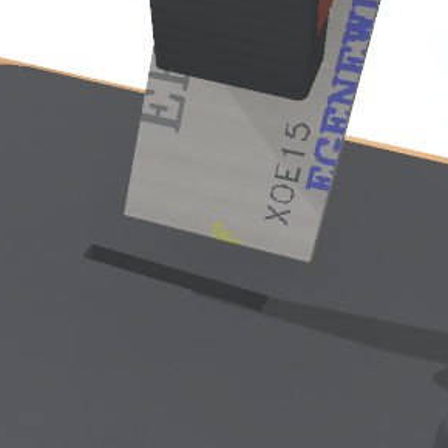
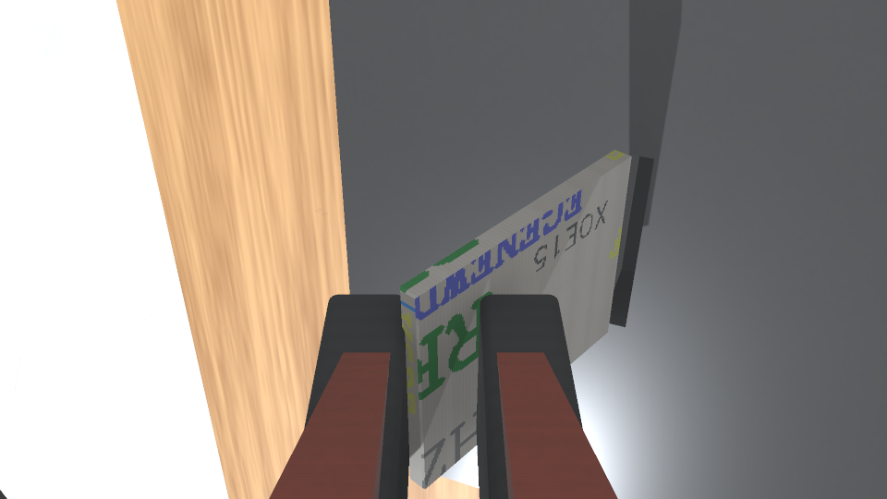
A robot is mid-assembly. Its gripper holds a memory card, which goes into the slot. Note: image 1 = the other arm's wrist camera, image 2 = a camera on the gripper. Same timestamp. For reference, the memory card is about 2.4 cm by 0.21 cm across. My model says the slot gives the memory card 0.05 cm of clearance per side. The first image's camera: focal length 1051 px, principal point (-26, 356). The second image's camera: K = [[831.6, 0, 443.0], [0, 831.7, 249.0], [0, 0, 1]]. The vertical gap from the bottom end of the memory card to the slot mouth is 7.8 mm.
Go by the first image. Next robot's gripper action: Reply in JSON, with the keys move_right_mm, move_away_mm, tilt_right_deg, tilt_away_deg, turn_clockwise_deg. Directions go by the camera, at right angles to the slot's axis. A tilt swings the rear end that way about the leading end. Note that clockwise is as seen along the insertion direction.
{"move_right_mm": -4.8, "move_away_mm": 0.7, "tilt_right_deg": -5, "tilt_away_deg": -21, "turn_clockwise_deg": 1}

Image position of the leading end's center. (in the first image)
(215, 236)

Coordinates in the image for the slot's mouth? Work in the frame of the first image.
(173, 275)

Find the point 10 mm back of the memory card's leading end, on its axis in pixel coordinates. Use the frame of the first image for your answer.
(232, 159)

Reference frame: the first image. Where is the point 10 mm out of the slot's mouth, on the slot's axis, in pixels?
(178, 216)

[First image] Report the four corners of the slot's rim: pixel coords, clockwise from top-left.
(91, 243), (269, 296), (261, 311), (82, 256)

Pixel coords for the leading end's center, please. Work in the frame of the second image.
(612, 246)

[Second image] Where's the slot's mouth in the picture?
(626, 246)

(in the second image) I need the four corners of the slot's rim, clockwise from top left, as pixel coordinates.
(627, 154), (654, 158), (625, 327), (602, 321)

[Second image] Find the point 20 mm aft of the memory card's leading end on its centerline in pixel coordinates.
(498, 332)

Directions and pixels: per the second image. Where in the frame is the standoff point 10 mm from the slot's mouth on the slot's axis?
(609, 292)

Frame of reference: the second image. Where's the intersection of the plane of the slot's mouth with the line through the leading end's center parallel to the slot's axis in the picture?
(625, 212)

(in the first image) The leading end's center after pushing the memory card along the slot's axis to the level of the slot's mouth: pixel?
(209, 282)

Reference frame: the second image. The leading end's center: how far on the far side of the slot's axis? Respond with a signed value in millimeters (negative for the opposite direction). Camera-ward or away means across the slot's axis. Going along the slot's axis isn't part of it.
-4.6
